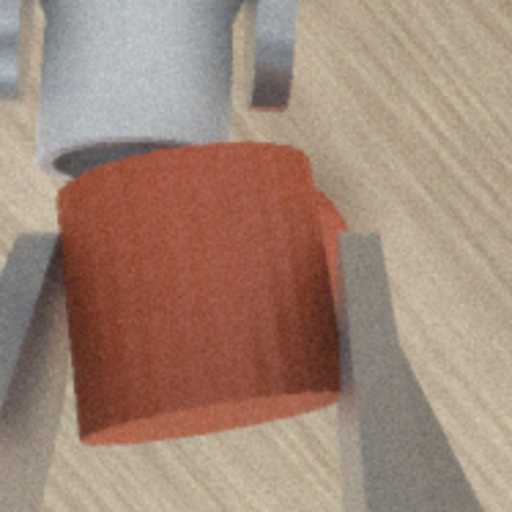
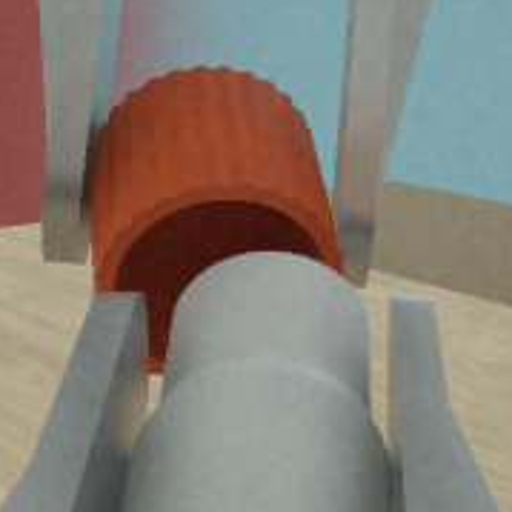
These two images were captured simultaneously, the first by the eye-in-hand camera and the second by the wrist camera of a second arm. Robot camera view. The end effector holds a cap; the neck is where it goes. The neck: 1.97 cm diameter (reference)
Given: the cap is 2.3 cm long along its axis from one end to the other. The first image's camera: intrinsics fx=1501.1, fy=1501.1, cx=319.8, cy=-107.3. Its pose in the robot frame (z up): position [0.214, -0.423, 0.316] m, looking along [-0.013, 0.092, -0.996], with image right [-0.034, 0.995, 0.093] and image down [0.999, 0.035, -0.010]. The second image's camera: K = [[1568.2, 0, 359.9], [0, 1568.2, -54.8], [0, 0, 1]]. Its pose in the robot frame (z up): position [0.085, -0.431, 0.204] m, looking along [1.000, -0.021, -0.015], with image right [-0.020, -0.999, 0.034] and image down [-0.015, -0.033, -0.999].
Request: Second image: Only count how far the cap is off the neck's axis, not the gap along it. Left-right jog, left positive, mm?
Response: -5.4 mm

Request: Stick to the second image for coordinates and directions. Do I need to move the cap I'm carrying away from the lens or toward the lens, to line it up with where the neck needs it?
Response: I need to move it away from the lens.

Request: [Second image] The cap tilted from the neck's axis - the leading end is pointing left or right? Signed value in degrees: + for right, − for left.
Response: 9
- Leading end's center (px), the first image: x=184, y=180
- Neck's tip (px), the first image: x=133, y=166
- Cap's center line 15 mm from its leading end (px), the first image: x=204, y=335
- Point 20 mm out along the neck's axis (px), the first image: x=123, y=373
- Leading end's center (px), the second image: x=220, y=288
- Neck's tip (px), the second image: x=271, y=330
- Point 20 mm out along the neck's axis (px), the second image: x=279, y=215
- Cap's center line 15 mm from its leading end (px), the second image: x=209, y=201
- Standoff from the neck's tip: 2.1 mm
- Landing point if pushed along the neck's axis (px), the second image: x=219, y=301
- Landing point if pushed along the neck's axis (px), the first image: x=184, y=158
